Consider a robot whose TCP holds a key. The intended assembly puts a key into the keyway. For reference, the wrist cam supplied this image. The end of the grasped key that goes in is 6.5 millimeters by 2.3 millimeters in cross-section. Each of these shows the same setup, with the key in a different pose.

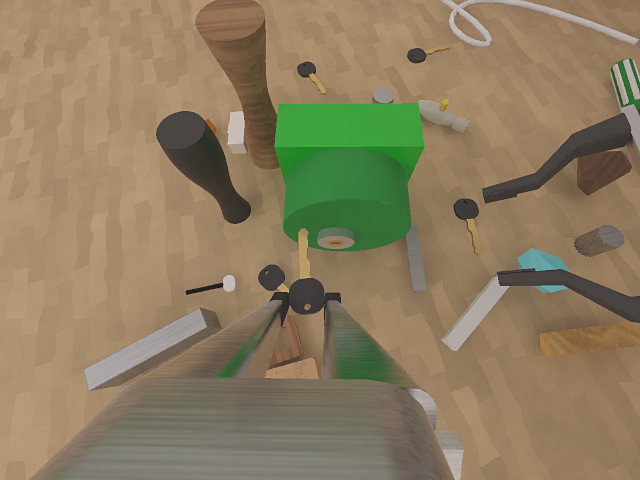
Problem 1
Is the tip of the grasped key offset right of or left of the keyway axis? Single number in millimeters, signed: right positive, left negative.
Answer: -22

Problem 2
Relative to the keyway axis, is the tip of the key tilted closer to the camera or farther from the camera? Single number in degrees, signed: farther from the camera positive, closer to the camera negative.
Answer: 4.3

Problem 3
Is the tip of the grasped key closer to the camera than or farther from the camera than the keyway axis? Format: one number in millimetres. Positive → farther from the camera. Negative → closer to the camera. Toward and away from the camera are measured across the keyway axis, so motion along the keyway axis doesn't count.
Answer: -24
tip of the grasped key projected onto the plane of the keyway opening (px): (303, 228)

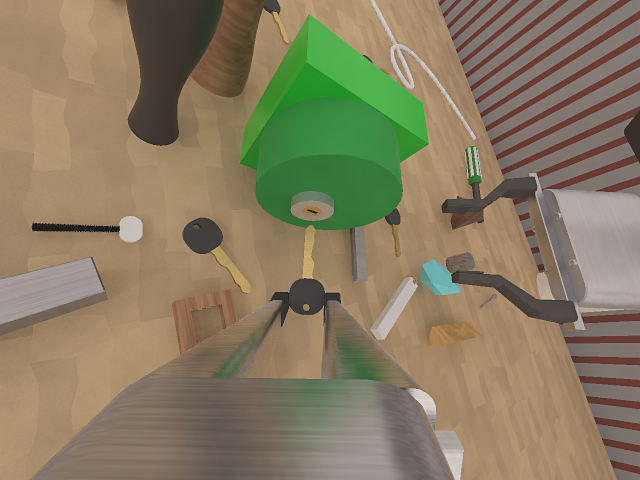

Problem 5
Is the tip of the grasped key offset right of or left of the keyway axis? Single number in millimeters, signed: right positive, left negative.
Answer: -1

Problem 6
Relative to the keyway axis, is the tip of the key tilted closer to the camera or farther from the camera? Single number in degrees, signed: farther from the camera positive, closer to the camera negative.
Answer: -1.9

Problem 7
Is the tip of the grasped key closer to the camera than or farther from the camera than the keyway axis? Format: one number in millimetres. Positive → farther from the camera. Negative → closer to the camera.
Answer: 5
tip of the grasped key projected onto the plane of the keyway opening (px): (311, 214)

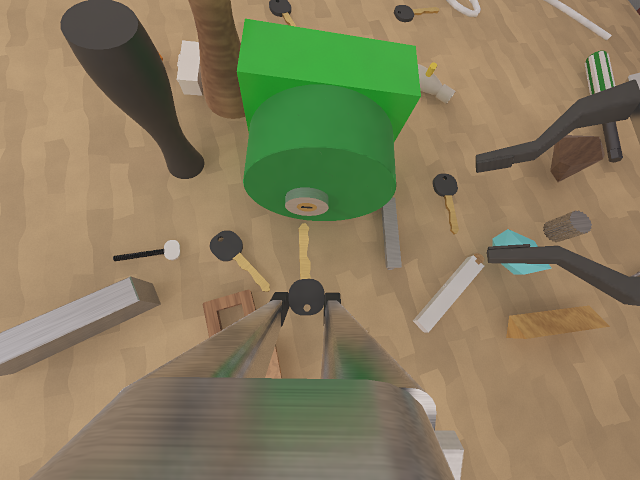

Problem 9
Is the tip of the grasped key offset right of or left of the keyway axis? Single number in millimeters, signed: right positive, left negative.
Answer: -1

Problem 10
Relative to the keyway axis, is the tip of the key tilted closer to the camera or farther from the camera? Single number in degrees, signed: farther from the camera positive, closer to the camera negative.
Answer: -4.2

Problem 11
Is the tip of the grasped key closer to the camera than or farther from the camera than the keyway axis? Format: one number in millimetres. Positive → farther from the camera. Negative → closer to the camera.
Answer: 1
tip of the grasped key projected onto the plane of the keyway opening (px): (304, 207)

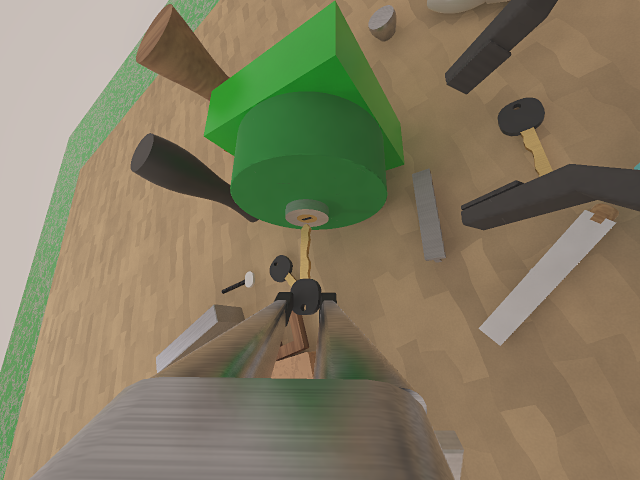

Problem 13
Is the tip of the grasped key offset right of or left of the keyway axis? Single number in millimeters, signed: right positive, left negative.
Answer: 0

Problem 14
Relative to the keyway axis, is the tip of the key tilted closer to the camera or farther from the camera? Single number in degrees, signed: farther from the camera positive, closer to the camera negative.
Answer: -3.0

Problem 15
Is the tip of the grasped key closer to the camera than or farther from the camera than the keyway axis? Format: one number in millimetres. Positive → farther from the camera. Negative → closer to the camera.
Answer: 1
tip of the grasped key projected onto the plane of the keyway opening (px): (306, 219)

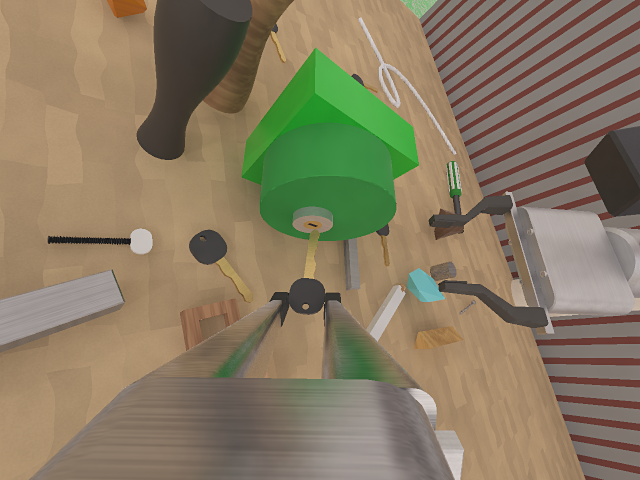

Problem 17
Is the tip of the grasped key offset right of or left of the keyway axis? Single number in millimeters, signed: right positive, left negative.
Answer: 2

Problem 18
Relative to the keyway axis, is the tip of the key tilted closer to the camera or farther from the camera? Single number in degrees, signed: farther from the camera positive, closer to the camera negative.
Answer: 4.9

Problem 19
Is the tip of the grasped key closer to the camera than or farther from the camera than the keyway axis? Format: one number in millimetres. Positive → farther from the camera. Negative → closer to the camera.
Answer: -2
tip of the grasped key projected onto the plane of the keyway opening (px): (315, 223)

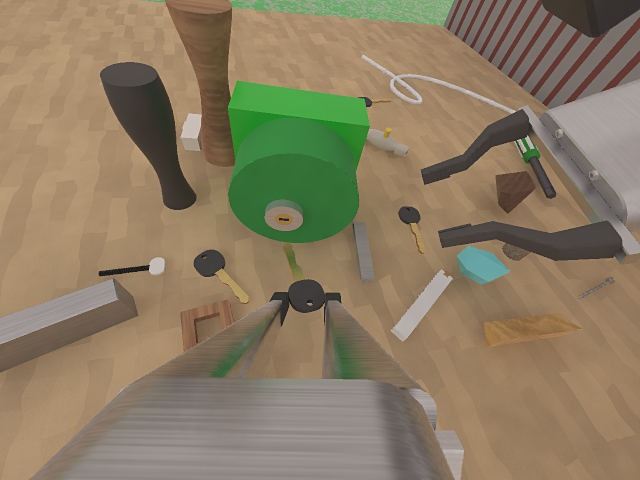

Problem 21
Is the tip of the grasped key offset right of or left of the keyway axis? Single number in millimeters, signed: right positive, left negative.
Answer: 3

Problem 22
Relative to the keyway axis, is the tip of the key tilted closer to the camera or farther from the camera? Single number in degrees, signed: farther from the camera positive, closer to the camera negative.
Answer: 12.4

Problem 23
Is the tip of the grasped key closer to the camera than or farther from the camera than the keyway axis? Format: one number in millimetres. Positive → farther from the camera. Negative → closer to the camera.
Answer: 5
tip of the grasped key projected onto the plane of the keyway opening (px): (287, 224)

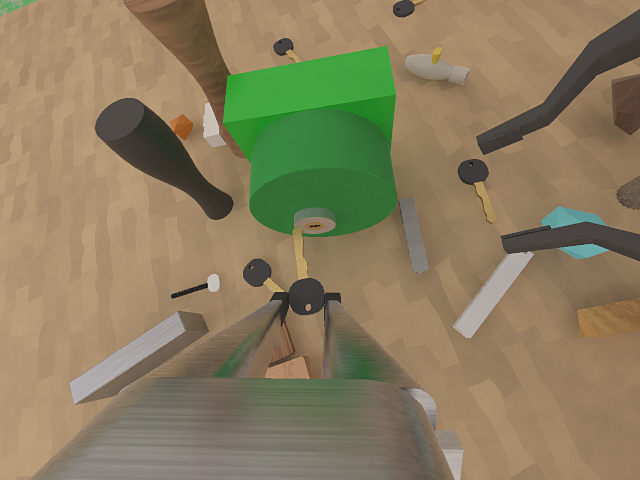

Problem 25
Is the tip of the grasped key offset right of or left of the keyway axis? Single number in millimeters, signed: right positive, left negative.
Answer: -11

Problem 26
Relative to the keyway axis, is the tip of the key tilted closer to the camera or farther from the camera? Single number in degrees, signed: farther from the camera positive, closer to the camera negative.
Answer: -1.2

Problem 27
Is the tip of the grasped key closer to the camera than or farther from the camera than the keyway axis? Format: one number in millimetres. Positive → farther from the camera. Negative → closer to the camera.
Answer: -4
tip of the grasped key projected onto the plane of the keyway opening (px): (297, 224)

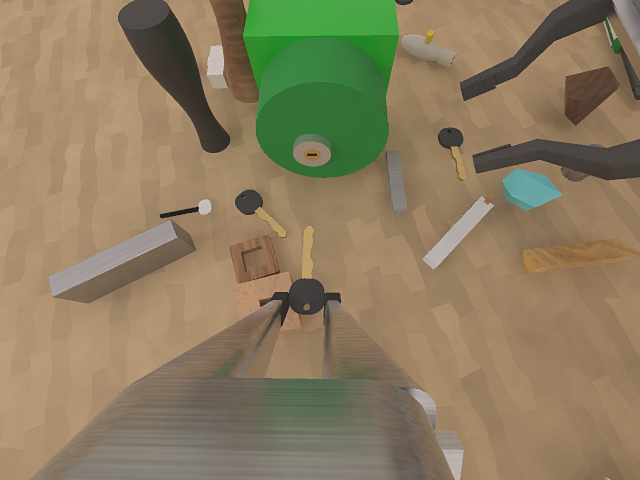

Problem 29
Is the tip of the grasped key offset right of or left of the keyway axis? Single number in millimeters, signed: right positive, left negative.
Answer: 0

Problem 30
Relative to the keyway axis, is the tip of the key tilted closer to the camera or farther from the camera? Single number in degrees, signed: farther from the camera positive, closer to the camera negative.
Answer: 0.0

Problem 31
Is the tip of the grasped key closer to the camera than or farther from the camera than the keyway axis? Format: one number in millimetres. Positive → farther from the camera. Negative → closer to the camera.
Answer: 0
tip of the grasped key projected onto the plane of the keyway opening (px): (312, 154)
